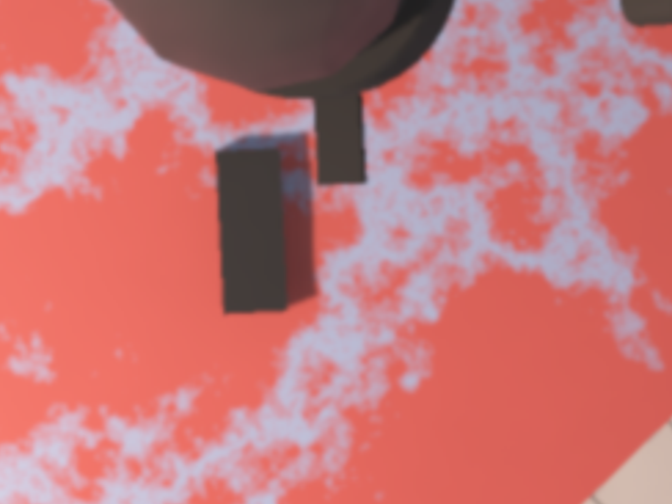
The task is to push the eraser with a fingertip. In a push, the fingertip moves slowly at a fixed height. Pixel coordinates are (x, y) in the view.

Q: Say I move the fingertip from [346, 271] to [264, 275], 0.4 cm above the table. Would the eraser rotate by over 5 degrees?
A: Yes
